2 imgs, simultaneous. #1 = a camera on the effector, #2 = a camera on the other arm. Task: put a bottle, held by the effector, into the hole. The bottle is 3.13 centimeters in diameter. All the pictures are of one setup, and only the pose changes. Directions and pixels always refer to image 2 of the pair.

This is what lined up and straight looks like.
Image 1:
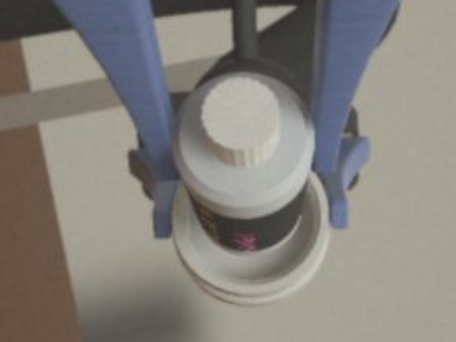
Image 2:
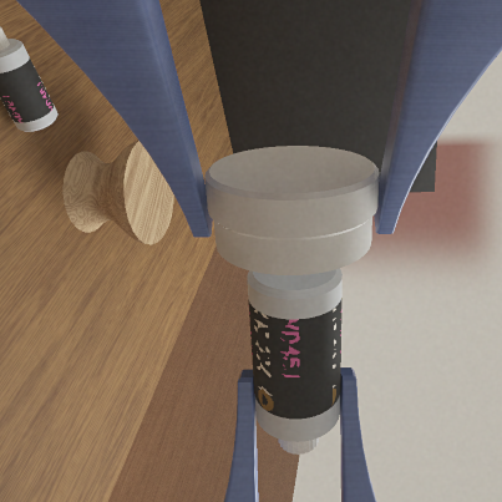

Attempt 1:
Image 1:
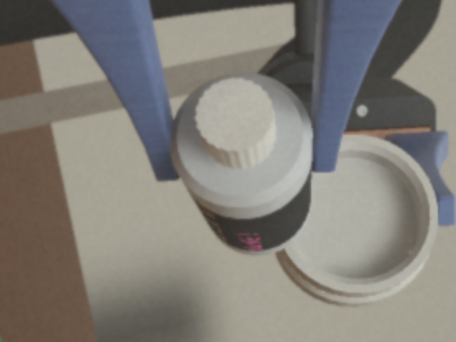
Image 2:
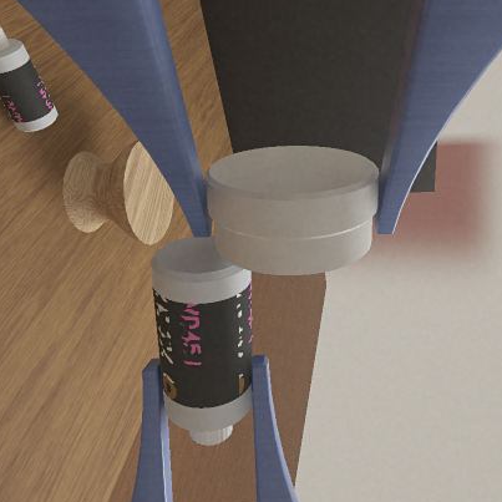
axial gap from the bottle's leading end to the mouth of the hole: 3.0 mm
